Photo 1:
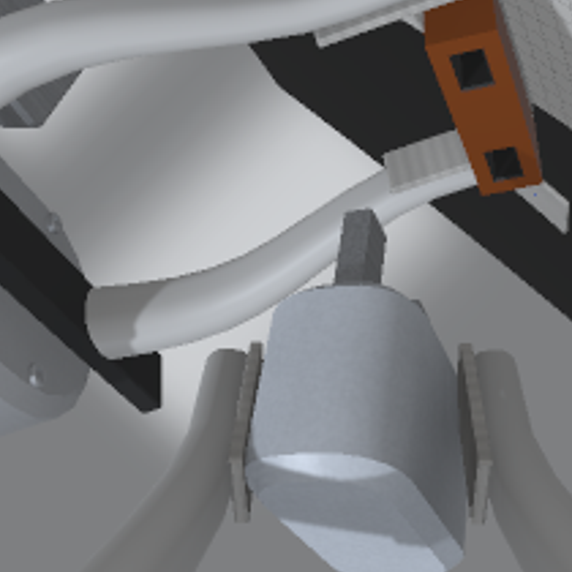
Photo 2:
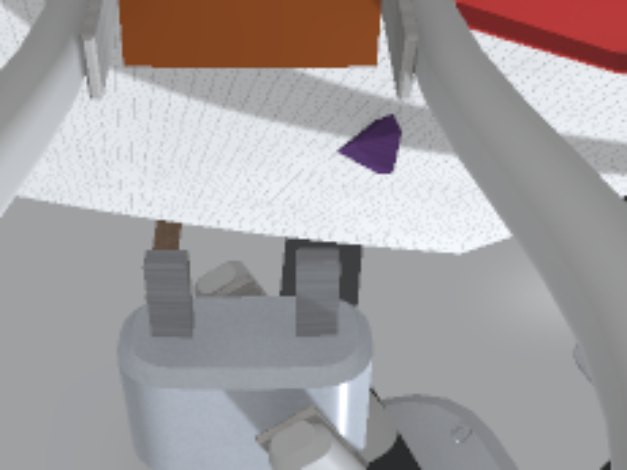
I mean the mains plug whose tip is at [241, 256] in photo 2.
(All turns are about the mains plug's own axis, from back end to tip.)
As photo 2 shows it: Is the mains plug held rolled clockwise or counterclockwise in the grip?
clockwise

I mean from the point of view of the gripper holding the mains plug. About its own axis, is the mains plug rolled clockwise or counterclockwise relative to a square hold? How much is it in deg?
counterclockwise, 20 deg

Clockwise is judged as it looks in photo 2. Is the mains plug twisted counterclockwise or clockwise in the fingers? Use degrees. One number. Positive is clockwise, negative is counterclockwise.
20

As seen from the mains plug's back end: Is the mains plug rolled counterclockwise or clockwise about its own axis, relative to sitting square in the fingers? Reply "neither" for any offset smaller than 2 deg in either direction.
counterclockwise
